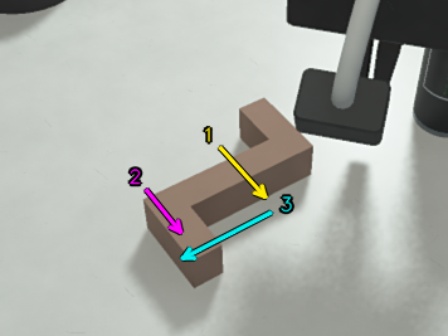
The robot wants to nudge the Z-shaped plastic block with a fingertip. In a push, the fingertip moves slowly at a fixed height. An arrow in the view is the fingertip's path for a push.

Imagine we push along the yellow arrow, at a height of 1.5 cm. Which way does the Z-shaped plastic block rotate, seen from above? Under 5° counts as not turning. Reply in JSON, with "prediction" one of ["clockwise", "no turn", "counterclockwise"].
{"prediction": "clockwise"}
